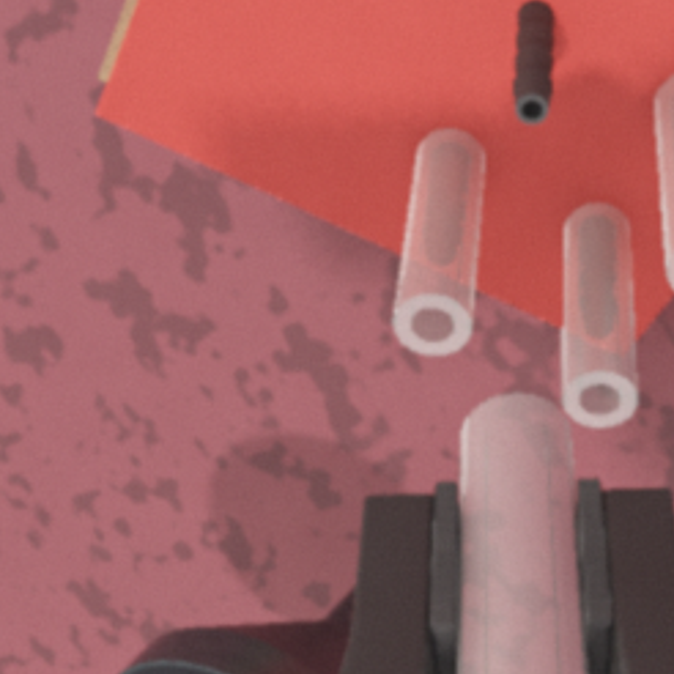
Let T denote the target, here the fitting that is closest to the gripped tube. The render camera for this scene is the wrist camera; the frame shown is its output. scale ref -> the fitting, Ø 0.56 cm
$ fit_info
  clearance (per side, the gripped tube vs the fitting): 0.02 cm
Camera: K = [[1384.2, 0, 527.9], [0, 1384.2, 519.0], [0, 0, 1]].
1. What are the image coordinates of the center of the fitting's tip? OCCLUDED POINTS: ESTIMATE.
[531, 109]

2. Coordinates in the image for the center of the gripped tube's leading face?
[516, 434]

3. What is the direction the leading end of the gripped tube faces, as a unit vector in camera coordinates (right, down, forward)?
[-0.02, -0.69, 0.73]

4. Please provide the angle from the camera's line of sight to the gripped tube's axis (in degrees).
40 degrees

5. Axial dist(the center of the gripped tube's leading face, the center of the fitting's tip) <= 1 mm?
no

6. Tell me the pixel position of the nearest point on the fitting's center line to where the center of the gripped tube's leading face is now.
[517, 463]

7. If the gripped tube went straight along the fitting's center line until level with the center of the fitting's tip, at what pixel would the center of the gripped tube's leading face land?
[531, 82]

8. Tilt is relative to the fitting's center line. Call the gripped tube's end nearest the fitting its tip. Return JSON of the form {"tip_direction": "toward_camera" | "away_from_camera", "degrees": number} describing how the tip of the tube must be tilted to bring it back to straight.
{"tip_direction": "toward_camera", "degrees": 4}

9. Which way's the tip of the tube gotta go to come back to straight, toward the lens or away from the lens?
Toward

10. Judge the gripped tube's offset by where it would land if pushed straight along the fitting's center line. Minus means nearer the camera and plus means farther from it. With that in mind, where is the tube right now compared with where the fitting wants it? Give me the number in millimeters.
-3.9 mm

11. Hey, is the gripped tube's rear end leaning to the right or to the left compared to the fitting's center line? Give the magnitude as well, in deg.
right, 3 degrees
